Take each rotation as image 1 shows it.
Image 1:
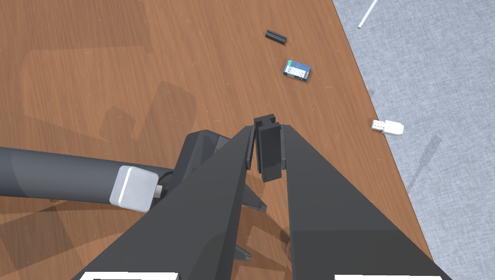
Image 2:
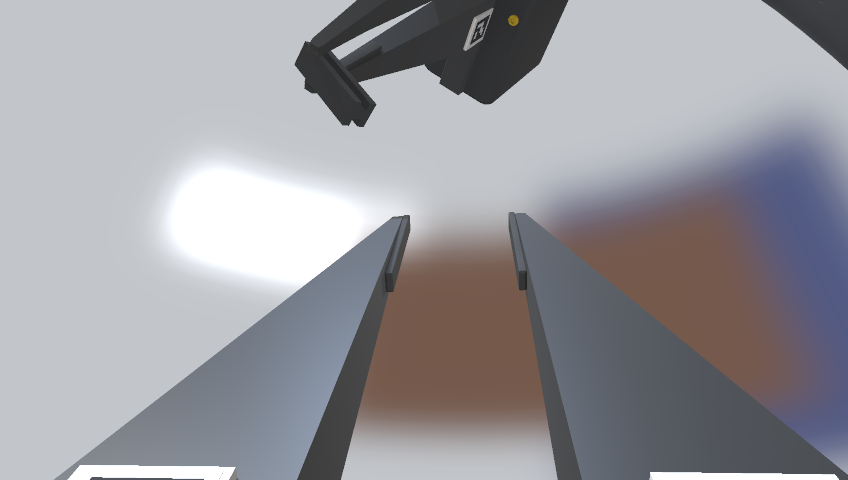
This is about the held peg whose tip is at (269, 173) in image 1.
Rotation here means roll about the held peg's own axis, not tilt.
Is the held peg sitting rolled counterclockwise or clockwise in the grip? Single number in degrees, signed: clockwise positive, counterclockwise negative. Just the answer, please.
-20
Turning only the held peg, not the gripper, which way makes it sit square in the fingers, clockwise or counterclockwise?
Clockwise
